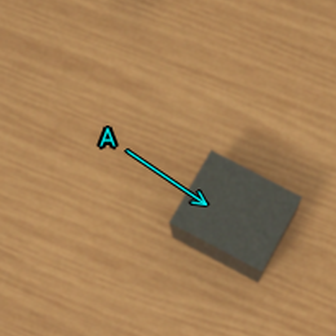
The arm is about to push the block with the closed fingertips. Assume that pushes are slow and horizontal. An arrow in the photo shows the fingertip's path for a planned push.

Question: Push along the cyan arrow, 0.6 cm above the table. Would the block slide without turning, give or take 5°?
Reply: Yes.
